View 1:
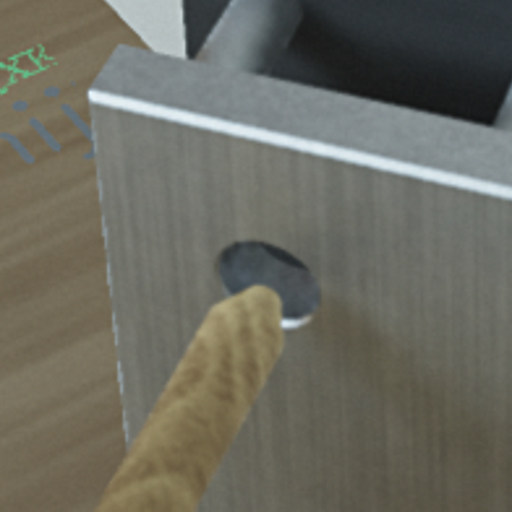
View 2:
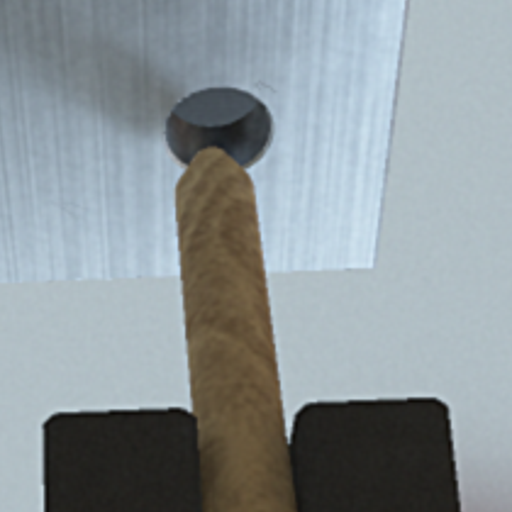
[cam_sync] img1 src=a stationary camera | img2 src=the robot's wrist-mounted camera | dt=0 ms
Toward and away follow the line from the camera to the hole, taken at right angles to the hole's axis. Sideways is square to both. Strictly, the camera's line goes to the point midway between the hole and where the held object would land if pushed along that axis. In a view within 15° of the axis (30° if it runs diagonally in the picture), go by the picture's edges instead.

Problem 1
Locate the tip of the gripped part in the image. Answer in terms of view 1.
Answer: (264, 298)
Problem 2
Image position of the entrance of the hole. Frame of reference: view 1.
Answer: (267, 283)
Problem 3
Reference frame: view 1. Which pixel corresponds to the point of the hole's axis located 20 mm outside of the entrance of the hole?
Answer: (147, 500)
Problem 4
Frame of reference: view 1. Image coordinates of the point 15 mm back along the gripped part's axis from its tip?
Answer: (174, 458)
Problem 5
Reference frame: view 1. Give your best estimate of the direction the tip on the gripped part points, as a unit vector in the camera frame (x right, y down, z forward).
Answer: [0.34, -0.54, 0.77]
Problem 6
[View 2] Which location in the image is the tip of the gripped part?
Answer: (210, 160)
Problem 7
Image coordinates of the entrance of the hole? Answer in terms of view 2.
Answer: (218, 133)
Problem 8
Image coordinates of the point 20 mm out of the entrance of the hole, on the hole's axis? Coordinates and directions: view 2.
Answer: (240, 339)
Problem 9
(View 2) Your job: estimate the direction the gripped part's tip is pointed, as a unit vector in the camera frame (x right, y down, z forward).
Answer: [-0.05, -0.78, 0.62]
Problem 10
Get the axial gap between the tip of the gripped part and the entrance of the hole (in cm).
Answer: 0.20 cm
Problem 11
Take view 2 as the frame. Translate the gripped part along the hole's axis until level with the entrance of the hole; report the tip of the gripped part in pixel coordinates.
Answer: (208, 142)
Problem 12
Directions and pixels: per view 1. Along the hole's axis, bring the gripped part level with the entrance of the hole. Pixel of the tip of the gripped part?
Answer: (275, 278)
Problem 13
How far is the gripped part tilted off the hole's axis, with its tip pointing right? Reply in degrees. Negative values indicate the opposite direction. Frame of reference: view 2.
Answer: 0
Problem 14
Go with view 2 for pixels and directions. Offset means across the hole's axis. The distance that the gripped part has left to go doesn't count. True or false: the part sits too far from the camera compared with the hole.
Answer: True
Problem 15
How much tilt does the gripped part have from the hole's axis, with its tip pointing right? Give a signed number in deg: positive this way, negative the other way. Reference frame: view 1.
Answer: 0
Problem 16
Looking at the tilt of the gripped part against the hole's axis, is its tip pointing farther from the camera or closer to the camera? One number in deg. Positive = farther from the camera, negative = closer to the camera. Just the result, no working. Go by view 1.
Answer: 1
